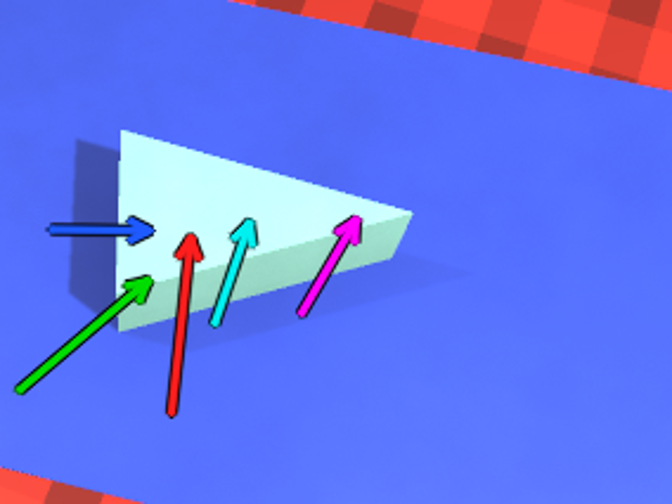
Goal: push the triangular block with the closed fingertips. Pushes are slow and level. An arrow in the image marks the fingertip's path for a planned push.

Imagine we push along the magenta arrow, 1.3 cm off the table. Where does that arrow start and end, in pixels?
From (301, 313) to (355, 220)

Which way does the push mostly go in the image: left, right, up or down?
up

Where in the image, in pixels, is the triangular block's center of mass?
(213, 234)

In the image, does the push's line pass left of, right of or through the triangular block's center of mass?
Right of it

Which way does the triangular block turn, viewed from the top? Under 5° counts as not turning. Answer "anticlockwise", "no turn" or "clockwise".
anticlockwise
